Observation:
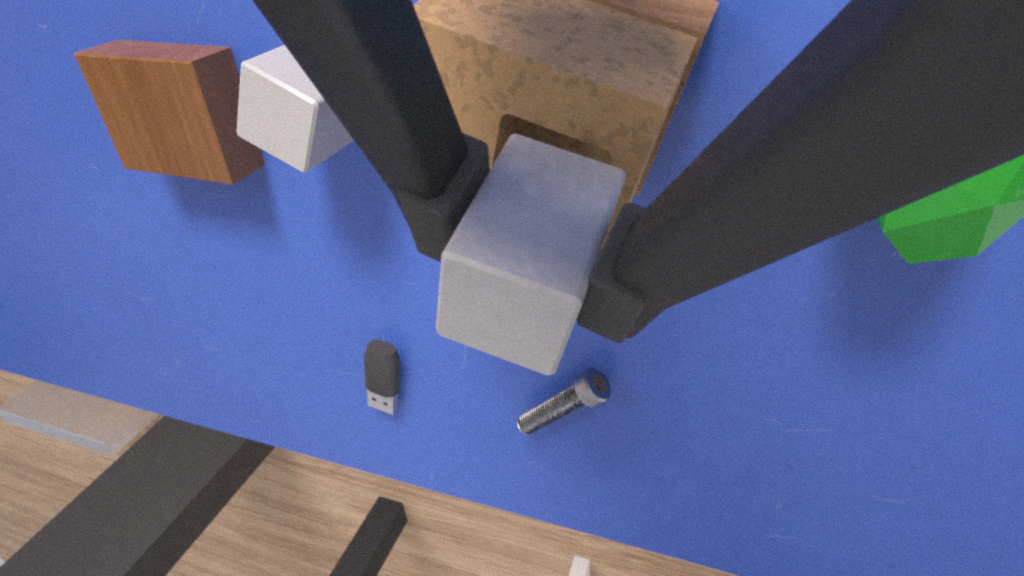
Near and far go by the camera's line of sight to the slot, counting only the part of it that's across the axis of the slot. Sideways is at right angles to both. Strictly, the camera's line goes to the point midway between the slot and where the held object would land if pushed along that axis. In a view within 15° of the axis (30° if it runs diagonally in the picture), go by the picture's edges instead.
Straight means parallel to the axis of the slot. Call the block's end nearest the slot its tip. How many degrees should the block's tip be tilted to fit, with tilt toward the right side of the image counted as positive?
5°
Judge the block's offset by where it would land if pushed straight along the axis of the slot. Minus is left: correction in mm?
-3.5 mm
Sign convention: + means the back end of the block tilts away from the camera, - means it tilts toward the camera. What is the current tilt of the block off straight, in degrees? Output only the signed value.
+4
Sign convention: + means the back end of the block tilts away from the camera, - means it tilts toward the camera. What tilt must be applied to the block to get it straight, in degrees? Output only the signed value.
-4
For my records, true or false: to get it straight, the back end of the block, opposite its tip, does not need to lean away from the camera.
True
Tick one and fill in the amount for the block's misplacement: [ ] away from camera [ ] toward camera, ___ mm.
Toward camera, 2.4 mm
